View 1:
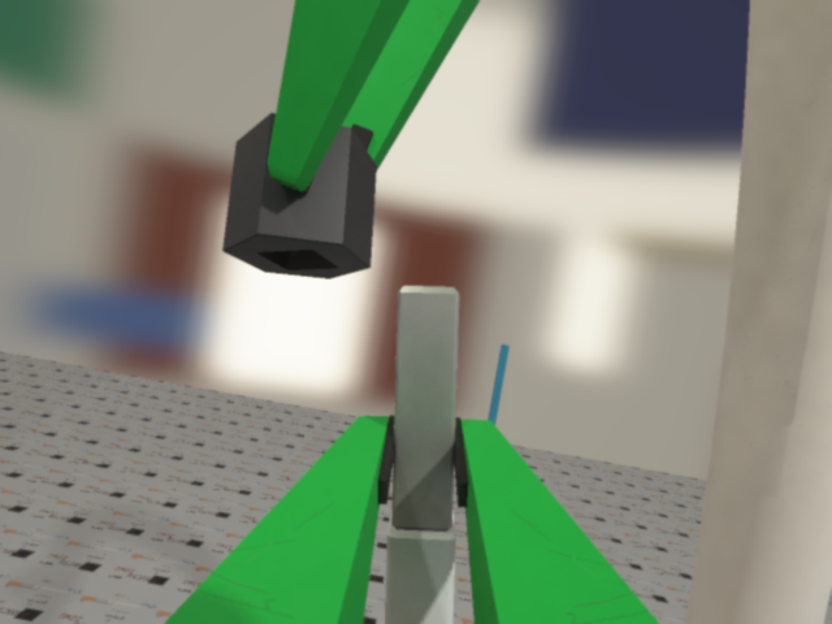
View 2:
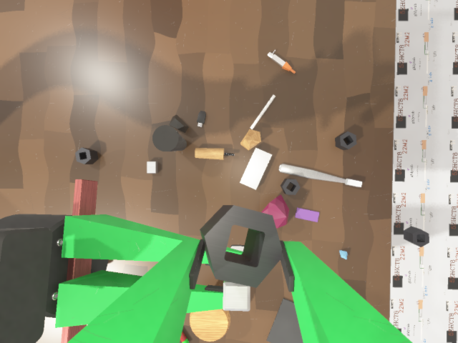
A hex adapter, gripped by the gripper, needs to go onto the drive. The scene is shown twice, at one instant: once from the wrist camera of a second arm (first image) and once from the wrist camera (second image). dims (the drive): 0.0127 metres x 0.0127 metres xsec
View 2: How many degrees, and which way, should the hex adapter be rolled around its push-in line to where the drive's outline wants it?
14° counterclockwise.
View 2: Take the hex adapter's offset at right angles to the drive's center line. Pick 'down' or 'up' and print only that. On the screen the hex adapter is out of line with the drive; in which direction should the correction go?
down
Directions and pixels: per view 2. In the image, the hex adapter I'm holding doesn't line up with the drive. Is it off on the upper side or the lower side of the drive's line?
upper
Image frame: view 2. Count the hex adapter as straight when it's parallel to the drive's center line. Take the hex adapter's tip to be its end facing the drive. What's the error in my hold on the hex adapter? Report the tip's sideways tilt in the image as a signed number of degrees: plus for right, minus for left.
-13°
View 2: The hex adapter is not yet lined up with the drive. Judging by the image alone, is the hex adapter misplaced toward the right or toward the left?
Toward the left
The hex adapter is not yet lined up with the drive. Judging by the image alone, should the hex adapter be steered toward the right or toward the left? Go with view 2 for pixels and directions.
Toward the right
